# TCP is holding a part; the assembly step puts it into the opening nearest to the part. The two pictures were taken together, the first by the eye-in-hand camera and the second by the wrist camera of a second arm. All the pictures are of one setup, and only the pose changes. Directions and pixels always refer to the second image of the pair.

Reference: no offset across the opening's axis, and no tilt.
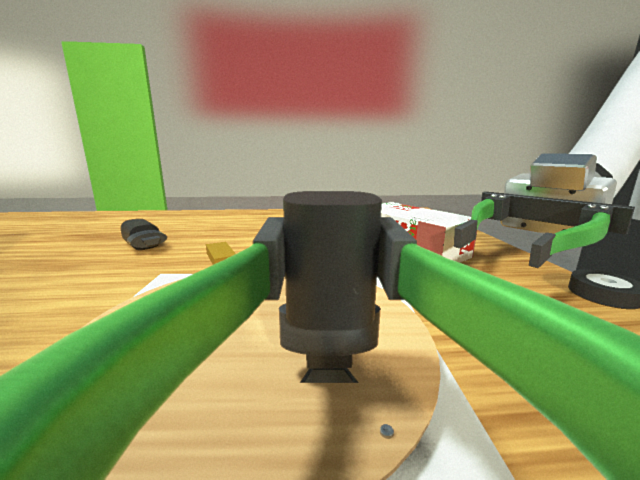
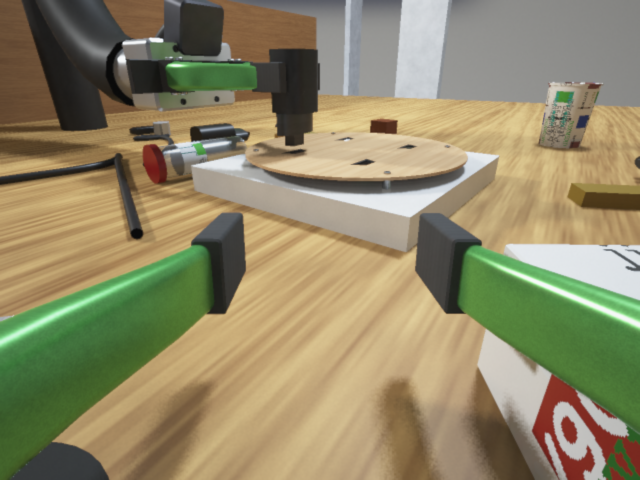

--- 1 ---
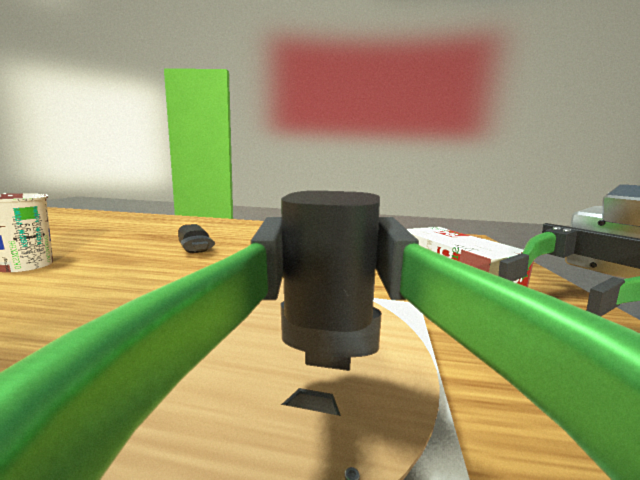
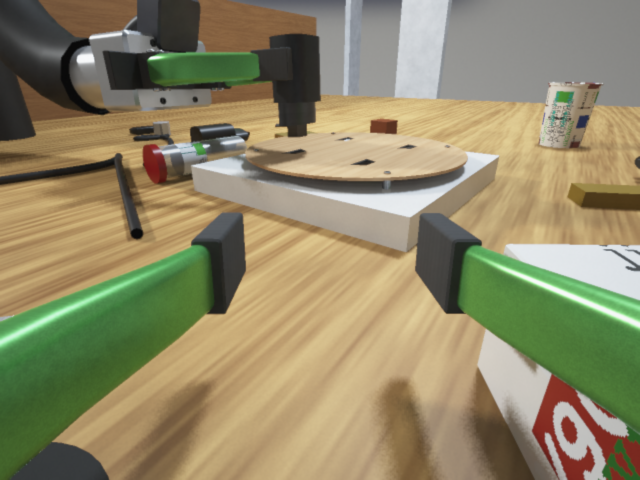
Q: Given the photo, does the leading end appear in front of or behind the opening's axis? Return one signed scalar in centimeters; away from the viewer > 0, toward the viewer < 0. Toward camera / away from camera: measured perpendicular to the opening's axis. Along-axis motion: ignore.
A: -0.72
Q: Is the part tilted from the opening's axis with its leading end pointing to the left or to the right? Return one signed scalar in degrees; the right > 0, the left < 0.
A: 1
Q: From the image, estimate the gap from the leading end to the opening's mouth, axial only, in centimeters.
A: 1.18

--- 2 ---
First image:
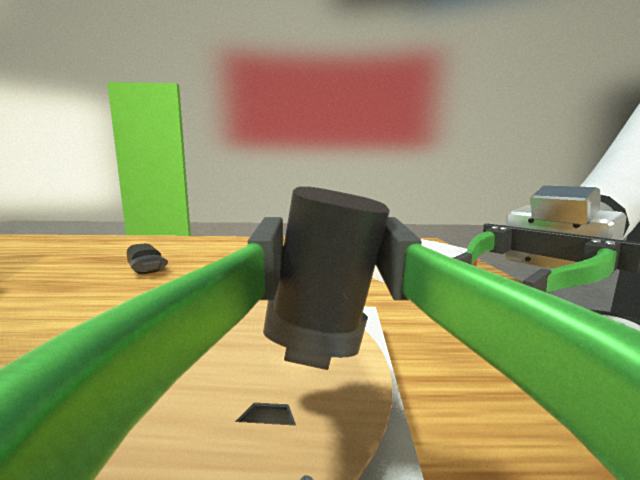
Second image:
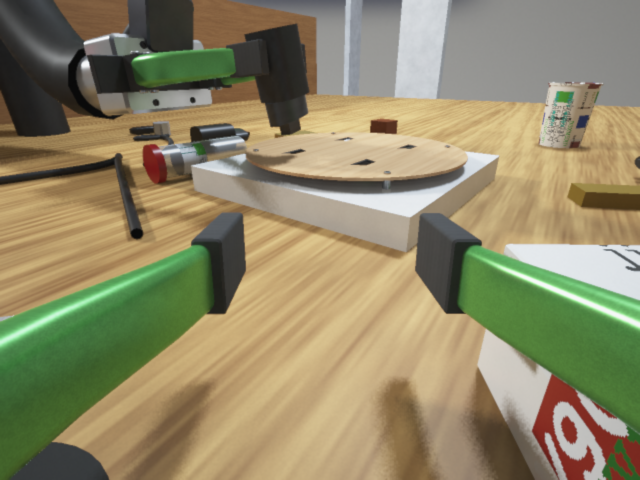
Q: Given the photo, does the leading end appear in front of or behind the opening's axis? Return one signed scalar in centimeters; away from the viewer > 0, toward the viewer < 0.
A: -1.52
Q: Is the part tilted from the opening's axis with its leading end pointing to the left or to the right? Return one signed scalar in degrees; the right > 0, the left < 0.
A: 10
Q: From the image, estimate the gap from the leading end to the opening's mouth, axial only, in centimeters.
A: 1.61

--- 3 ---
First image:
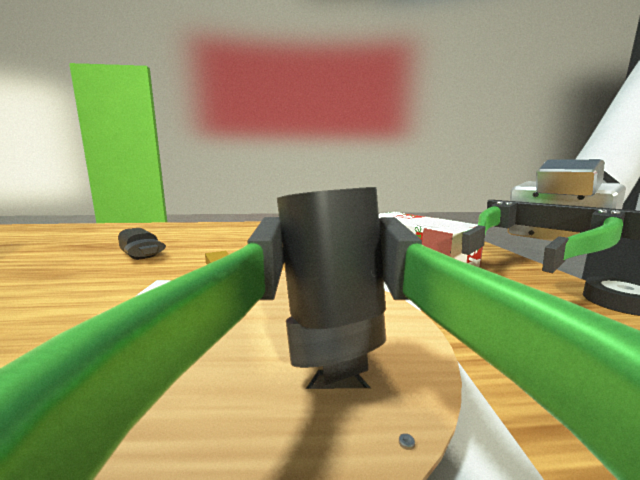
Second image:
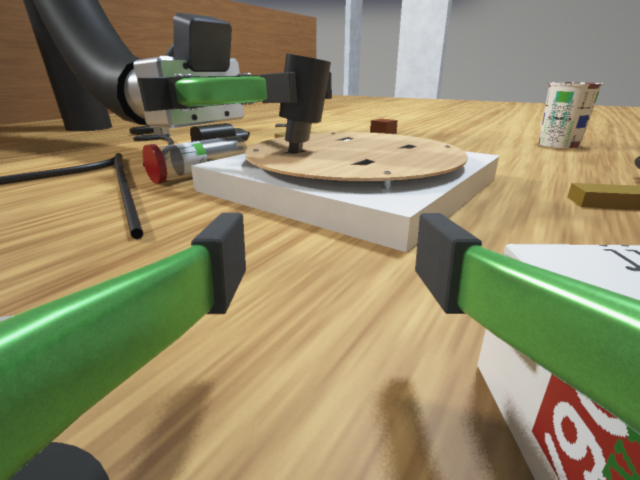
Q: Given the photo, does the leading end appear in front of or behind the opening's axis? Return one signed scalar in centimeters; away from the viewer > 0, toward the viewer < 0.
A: -0.24
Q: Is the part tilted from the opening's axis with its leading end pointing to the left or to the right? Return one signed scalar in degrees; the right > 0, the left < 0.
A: -10
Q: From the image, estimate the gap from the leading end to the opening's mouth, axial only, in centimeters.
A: 0.09

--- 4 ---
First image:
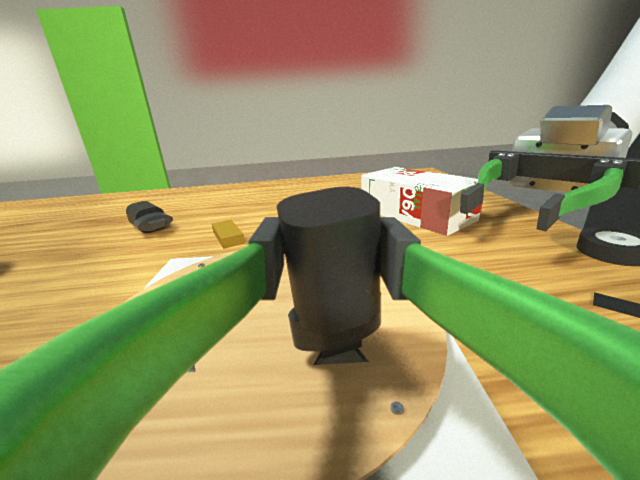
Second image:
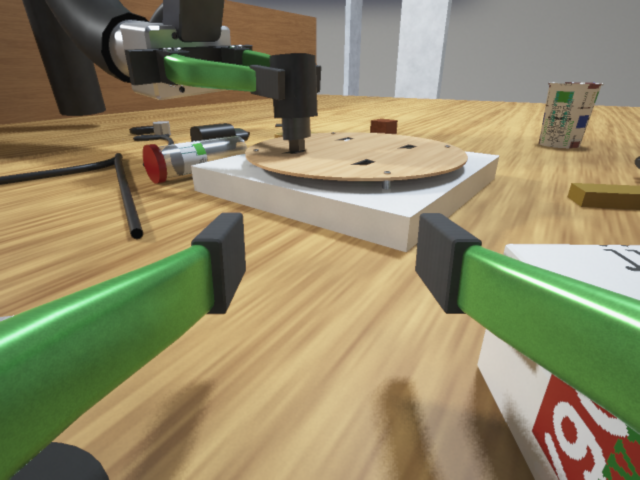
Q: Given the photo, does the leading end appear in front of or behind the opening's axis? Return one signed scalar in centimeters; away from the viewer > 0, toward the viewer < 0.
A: -0.15
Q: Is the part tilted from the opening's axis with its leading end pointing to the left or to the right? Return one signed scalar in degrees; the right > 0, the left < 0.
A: 2
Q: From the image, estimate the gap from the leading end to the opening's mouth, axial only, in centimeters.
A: 0.14
